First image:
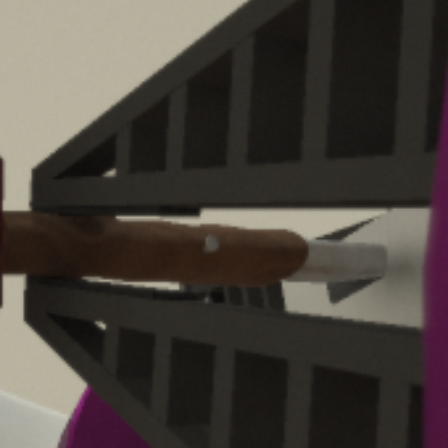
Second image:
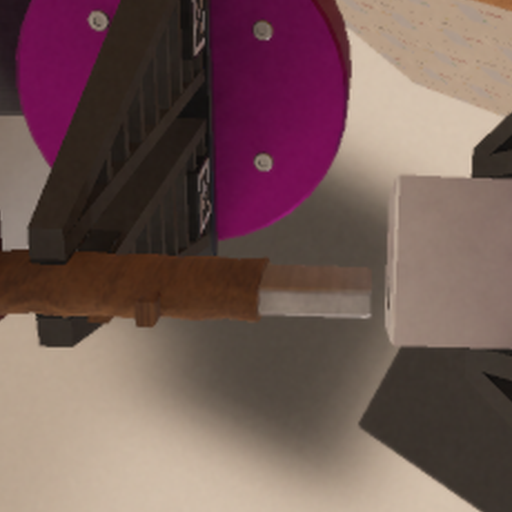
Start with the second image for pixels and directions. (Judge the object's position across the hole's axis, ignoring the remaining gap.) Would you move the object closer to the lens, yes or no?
Yes
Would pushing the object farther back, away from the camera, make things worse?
Yes
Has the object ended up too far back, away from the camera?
Yes
